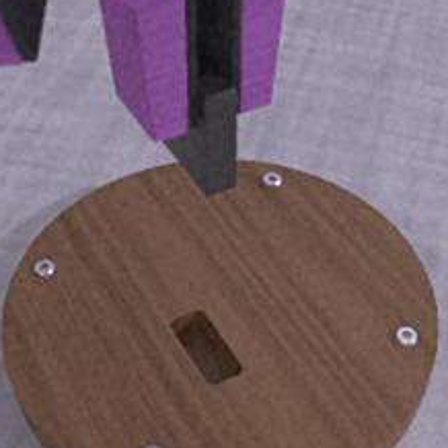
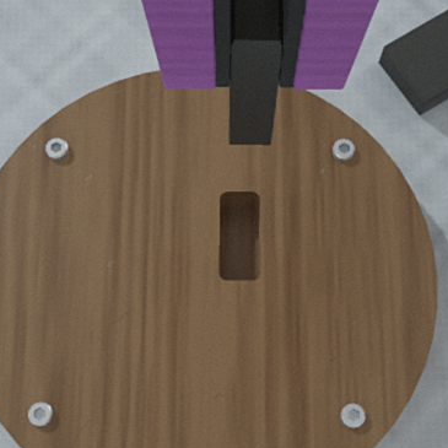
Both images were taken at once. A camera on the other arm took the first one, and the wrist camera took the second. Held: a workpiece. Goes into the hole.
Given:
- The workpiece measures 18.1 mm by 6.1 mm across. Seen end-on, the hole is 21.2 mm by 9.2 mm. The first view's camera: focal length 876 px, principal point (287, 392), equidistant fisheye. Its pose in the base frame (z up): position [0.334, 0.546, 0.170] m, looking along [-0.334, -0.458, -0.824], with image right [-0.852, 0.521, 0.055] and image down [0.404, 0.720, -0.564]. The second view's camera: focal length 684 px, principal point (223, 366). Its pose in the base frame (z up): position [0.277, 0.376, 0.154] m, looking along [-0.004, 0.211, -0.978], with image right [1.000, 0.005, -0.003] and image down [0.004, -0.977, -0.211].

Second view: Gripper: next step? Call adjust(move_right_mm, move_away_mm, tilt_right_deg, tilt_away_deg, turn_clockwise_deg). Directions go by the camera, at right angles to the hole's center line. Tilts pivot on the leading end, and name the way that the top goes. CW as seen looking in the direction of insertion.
adjust(-0.3, 0.4, 0, 0, 0)
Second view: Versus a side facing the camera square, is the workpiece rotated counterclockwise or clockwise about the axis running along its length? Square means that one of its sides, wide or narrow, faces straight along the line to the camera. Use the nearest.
counterclockwise
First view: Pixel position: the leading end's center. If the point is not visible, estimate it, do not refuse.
(198, 165)
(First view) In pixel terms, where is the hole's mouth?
(205, 346)
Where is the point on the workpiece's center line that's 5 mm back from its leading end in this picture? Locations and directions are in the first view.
(197, 144)
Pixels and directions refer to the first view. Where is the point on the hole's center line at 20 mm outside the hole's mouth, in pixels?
(203, 288)
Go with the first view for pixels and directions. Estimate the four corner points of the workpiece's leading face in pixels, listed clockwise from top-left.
(164, 143), (189, 134), (234, 188), (207, 198)
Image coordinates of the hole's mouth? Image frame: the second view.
(239, 235)
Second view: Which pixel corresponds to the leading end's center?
(249, 90)
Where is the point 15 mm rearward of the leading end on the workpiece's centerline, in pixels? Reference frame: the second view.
(254, 18)
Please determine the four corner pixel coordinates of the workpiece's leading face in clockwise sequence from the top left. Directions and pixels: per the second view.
(231, 38), (267, 38), (268, 144), (231, 144)
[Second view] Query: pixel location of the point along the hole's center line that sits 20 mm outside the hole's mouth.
(242, 194)
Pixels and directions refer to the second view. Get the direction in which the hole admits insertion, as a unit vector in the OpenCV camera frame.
[0.00, 0.21, 0.98]
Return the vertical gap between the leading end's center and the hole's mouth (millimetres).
54.3 mm
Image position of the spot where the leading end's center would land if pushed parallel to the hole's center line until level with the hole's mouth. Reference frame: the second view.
(241, 237)
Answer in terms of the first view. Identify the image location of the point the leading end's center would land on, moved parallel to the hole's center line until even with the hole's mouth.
(203, 345)
